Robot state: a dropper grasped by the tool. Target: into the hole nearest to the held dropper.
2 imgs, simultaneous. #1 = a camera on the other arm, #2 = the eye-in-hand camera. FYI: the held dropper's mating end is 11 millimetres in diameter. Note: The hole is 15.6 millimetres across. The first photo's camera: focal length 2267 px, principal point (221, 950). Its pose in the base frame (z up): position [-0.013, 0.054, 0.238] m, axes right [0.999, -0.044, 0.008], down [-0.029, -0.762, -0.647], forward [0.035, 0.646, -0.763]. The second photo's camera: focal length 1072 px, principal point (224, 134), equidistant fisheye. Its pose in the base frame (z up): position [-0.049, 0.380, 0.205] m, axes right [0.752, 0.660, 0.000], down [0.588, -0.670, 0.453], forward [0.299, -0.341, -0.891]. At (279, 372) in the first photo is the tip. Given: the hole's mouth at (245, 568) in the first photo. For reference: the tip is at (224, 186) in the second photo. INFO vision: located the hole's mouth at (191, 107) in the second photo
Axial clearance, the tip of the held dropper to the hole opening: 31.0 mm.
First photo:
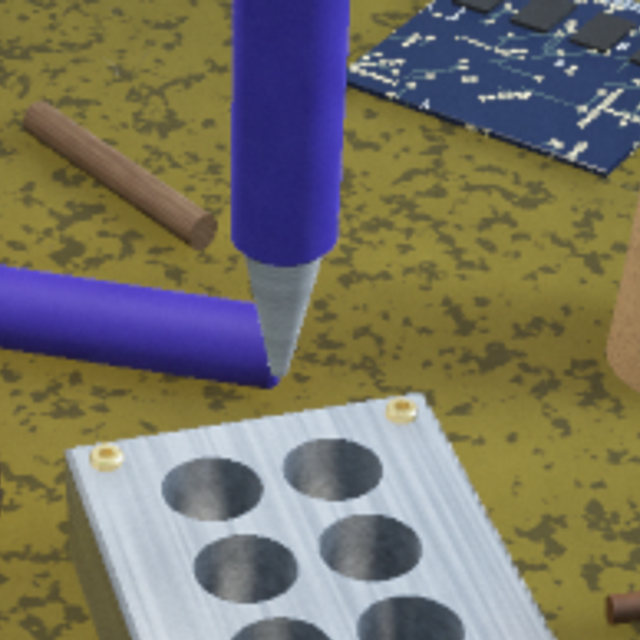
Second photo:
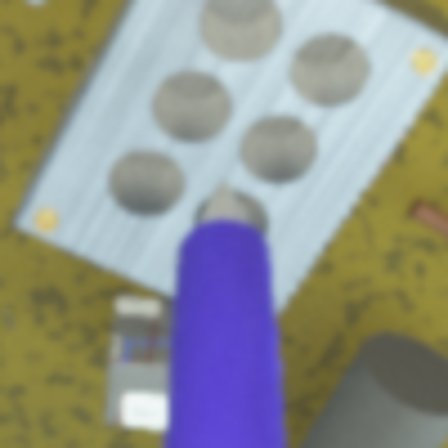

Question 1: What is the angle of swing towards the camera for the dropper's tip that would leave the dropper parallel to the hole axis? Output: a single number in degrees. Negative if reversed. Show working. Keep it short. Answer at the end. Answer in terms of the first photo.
Tip at (279, 372)
50 mm back along its center line: (290, 23)
If it were straight, that would be at (290, 23)
The difference has a component of 0.0 px towards the camera
At about 4.13 px/mm, that's 0.0 / 4.13 = 0.0 mm
Its rear end leans asin(0.0 / 50) = 0° that way
Final answer: 0
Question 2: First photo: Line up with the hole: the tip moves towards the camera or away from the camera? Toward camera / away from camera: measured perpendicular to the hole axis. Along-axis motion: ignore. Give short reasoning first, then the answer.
The first photo: tip at (279, 372), hole at (245, 568)
The second photo: tip at (224, 186), hole at (191, 107)
Let g be the gap along the axis, d the offset away from the first photo's camera, and s the offset to the right in the first photo
s ≈ 4.0 mm
In the first photo it looks 26.6 mm out along the axis: 0.76 g + 0.64 d - 0.01 s = 26.6
In the second photo it looks 12.6 mm out along the axis: 0.43 g - 0.68 d + 0.6 s = 12.6
Solving: g = 31.1 mm, d = 4.7 mm
Final answer: towards
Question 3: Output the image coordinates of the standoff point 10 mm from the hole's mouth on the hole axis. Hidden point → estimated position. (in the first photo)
(247, 514)
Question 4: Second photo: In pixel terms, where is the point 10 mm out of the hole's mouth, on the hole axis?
(190, 131)
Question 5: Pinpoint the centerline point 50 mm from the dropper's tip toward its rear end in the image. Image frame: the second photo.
(224, 385)
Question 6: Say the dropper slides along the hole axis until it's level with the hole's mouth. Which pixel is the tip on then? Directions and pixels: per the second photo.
(224, 105)
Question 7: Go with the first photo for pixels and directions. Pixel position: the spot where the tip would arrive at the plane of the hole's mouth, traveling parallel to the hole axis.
(273, 548)
